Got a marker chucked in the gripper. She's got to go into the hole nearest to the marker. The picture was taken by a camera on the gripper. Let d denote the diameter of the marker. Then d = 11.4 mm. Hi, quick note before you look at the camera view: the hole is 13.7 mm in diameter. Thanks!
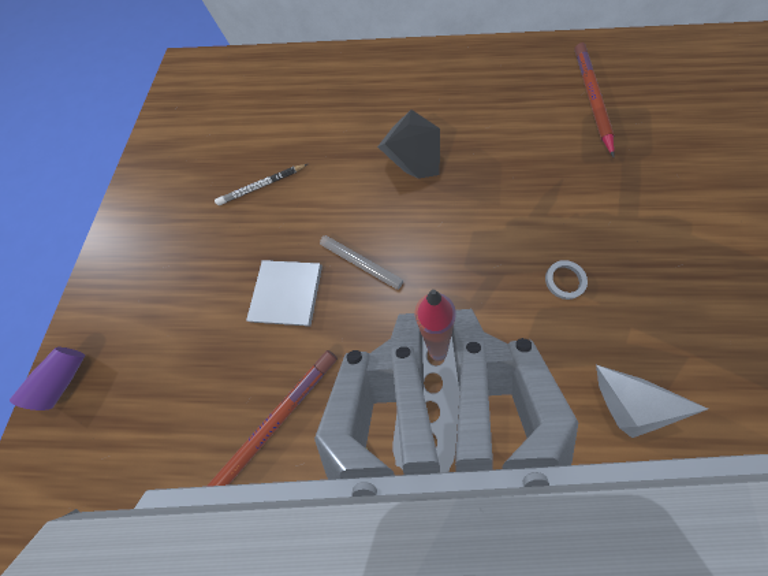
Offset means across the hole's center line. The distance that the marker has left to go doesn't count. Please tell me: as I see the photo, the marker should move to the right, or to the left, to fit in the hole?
To the left

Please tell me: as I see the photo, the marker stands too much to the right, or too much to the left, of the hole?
Too much to the right
